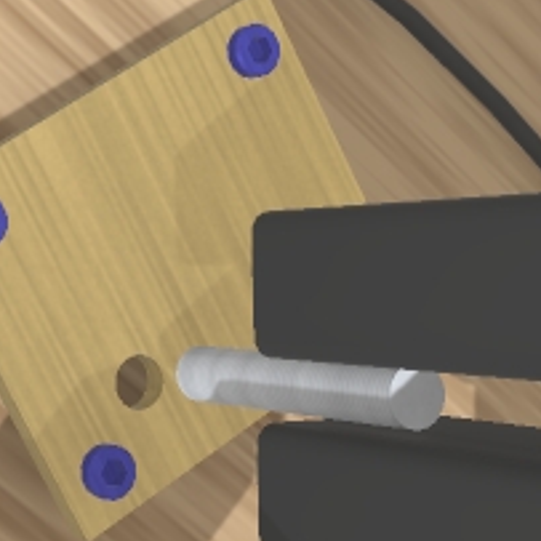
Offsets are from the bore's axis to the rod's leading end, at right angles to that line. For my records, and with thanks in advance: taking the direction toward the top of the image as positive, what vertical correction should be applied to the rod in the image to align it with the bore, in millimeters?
-1.7 mm

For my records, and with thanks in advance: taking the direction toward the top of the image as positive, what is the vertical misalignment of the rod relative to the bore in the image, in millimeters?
+1.7 mm

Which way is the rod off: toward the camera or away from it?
Away from the camera, 1.8 mm.
